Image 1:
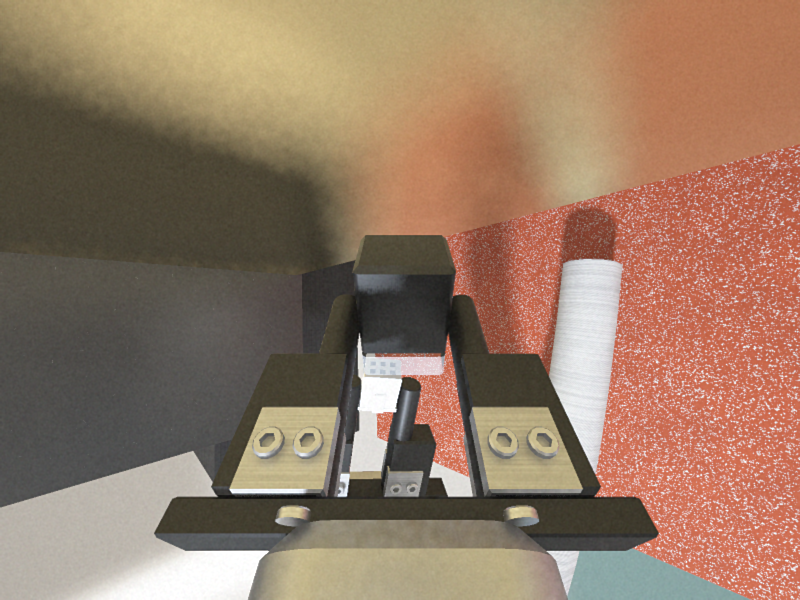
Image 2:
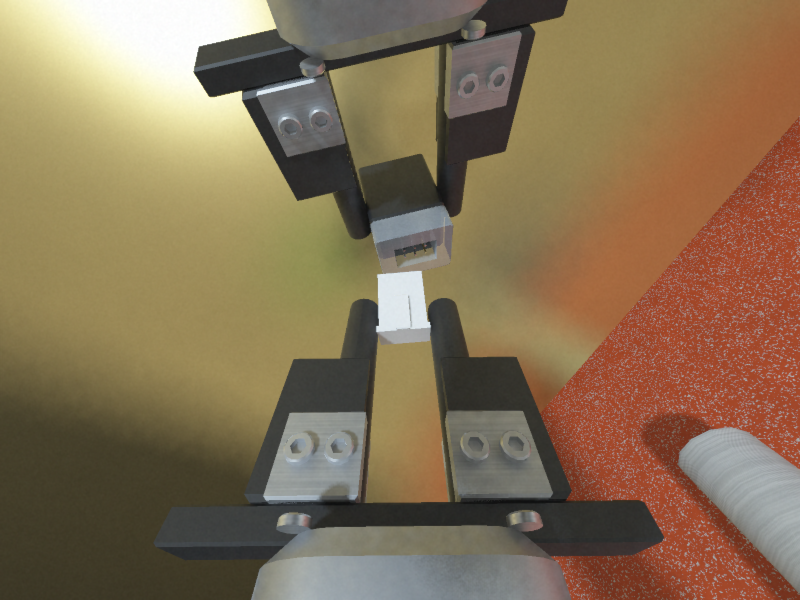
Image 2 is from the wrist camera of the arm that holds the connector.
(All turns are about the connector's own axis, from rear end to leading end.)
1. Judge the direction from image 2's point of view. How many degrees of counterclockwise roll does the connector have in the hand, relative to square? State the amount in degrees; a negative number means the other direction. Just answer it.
3
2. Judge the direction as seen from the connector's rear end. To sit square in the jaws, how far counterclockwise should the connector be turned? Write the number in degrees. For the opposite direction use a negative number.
-3
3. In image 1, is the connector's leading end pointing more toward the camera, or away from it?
Toward
